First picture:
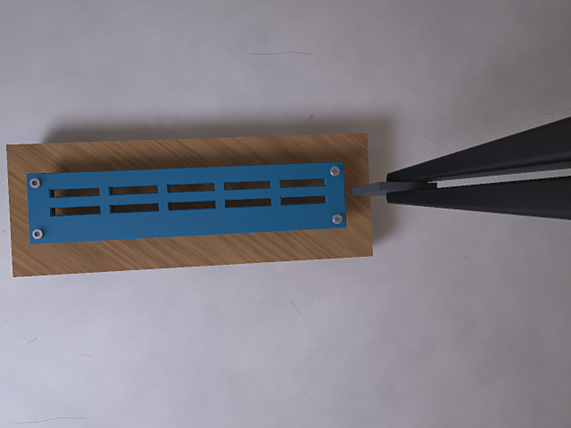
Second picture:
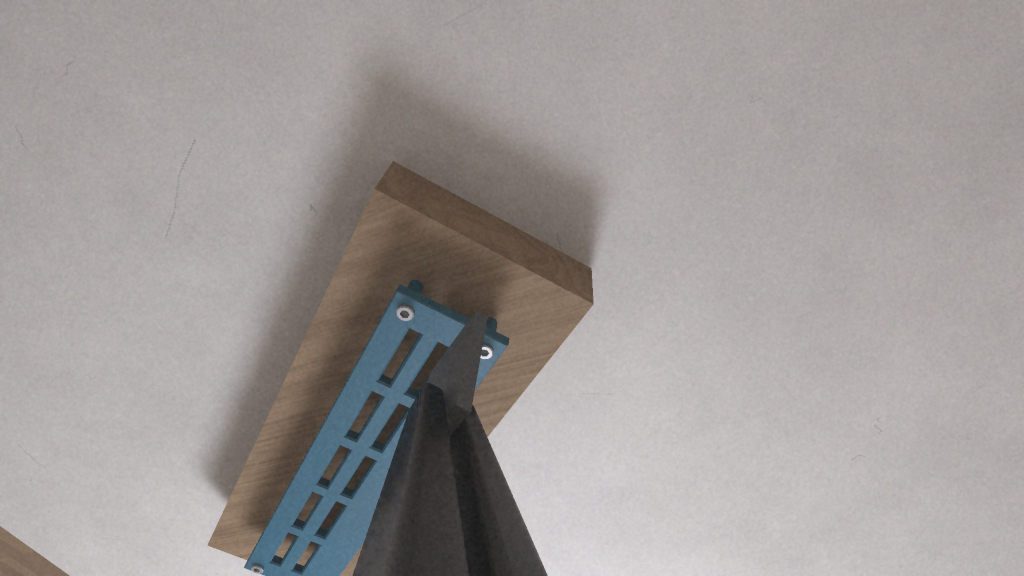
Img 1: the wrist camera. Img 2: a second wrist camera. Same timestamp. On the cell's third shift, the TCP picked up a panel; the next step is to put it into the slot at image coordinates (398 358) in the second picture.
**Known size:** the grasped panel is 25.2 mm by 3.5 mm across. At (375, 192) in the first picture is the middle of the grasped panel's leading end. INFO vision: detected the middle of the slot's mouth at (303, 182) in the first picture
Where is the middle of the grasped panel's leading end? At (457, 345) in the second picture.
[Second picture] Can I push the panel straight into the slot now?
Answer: No. Tilt the panel's back end 2.1 deg to the far side, pivoting on its leading end. Turn it 2.8 deg counterclockwise, as seen from its back end. Move the panel 15 mm left and 32 mm to the far side. Then push it straight in.
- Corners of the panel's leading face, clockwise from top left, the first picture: (352, 188), (399, 188), (399, 195), (352, 195)
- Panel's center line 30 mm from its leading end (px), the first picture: (402, 187)
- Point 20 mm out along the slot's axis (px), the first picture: (307, 178)
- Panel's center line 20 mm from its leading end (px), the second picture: (446, 395)
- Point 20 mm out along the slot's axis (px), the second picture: (382, 401)
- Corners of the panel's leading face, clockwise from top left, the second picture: (476, 309), (487, 316), (441, 378), (430, 372)
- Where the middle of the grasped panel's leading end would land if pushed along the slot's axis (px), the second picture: (470, 296)
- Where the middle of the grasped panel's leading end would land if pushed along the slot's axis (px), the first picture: (362, 194)
